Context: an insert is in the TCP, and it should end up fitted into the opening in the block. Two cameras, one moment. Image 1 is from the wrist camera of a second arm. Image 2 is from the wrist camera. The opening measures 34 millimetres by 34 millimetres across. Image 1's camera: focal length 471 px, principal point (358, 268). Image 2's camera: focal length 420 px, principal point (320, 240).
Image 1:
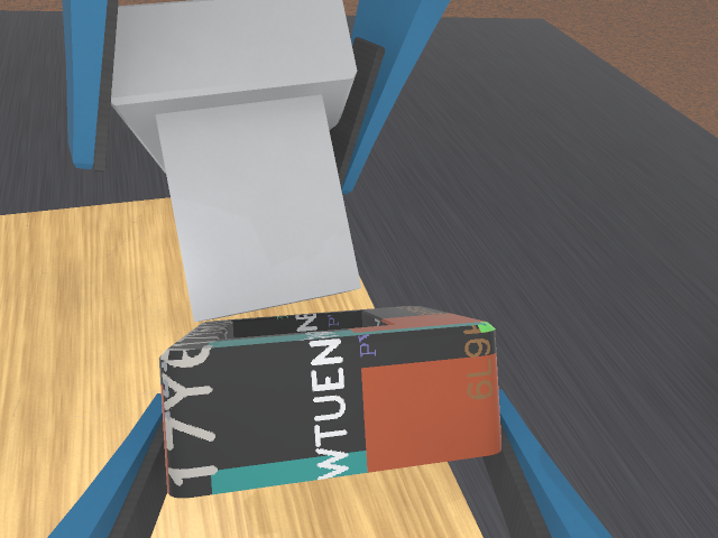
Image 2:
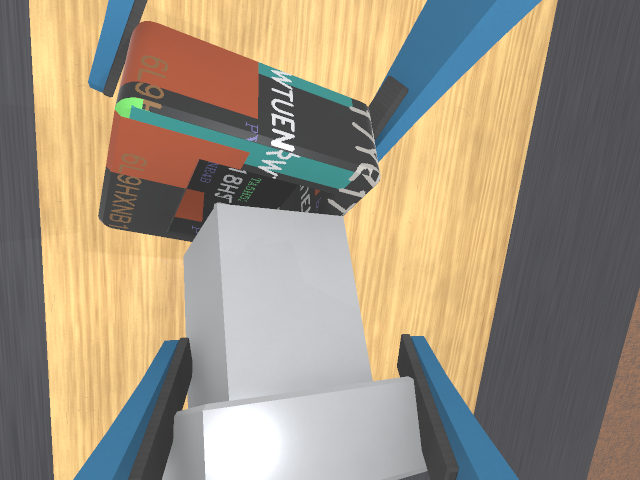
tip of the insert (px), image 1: (279, 305)
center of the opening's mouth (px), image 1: (302, 322)
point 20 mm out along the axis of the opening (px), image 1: (297, 235)
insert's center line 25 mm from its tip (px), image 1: (259, 202)
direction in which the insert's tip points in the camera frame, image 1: [0.20, 0.98, -0.05]
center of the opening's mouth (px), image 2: (246, 214)
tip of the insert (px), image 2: (259, 236)
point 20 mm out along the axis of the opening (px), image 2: (245, 283)
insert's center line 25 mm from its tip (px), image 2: (268, 327)
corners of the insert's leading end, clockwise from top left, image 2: (216, 203), (343, 216), (289, 259), (183, 255)
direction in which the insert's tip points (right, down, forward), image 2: [-0.14, -0.92, 0.35]
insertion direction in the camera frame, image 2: [-0.07, -0.88, 0.48]
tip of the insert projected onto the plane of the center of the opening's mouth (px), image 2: (259, 224)
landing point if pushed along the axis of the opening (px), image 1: (280, 322)

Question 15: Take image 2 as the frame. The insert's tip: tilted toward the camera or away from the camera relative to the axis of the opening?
toward

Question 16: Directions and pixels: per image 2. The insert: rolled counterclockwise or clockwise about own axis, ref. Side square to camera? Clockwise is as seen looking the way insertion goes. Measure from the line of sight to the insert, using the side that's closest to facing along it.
clockwise

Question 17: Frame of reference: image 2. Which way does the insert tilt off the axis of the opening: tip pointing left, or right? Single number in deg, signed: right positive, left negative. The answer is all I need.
-5

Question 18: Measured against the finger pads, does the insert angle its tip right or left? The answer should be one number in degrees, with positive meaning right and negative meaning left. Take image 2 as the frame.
-7

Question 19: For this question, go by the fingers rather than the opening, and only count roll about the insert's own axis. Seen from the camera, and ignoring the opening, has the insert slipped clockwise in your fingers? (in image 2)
Yes

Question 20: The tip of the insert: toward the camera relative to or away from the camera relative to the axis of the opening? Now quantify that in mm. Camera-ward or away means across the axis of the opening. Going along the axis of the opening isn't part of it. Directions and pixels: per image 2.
5 mm away

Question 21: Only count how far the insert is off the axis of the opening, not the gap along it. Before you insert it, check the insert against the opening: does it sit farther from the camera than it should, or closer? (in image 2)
Farther
